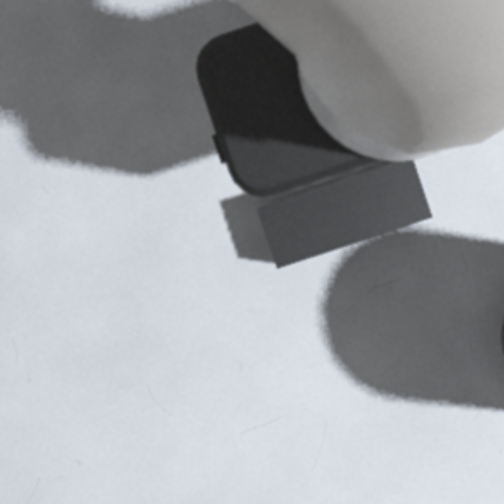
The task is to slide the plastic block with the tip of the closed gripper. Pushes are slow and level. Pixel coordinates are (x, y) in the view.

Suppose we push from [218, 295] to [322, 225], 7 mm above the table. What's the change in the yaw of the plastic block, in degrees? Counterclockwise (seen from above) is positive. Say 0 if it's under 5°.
0
